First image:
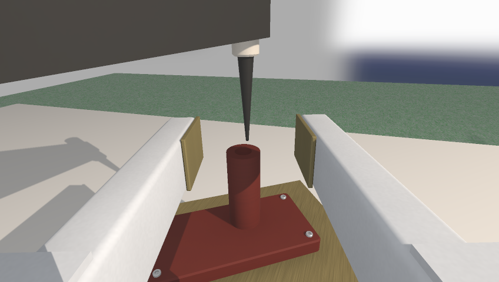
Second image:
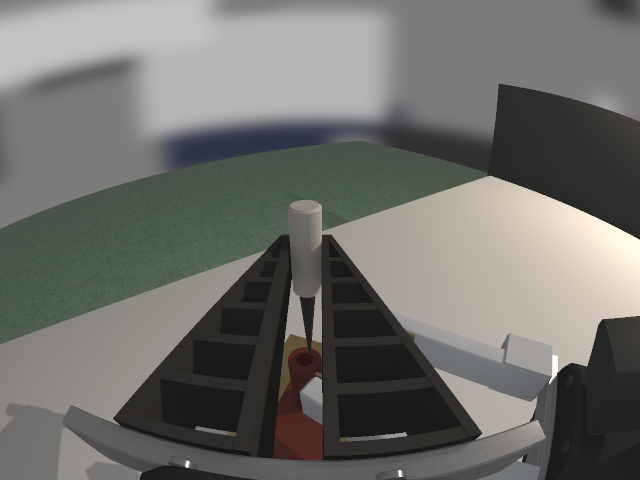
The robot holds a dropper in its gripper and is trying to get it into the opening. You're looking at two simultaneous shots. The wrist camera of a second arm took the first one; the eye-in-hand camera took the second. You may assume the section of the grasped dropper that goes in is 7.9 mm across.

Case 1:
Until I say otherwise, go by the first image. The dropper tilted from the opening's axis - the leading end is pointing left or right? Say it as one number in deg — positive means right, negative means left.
0.0

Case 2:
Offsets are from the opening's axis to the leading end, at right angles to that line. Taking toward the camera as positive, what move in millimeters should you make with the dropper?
-2.0 mm

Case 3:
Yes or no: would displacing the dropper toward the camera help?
No
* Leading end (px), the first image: [247, 140]
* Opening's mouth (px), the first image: [243, 151]
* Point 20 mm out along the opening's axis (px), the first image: [242, 117]
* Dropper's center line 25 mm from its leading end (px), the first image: [246, 95]
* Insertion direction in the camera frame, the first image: [0.02, 0.92, 0.39]
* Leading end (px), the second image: [309, 350]
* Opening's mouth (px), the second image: [304, 359]
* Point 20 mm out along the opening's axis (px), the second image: [303, 337]
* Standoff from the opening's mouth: 7.6 mm
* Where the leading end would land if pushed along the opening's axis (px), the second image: [309, 358]
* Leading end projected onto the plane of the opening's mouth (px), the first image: [247, 152]
